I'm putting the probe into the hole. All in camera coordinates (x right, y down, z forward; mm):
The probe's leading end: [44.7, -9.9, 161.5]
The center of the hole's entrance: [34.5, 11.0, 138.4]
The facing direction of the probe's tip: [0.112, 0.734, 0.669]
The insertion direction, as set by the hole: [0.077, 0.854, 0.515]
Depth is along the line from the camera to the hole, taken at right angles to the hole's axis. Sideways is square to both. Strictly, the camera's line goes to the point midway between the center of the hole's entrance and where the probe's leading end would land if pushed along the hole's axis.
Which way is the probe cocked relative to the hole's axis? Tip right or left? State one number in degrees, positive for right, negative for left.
-1

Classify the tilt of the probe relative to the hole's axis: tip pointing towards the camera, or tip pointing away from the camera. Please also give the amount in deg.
away, 11°

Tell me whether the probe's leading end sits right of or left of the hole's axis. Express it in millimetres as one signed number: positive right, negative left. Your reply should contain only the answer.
+3

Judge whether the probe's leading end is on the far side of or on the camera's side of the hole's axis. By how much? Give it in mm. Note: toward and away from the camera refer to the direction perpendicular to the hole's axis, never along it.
far side, 32 mm
